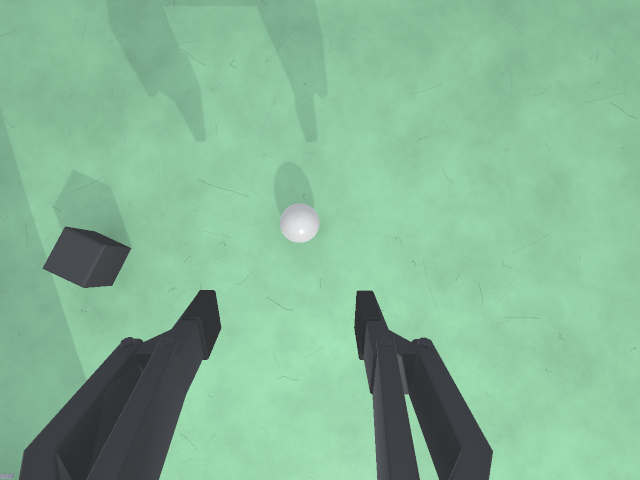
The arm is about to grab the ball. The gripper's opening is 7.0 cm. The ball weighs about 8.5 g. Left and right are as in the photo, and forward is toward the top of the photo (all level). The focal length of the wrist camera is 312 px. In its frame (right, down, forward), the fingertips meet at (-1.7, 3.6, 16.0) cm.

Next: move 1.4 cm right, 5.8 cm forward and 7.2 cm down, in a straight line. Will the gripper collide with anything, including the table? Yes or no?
No
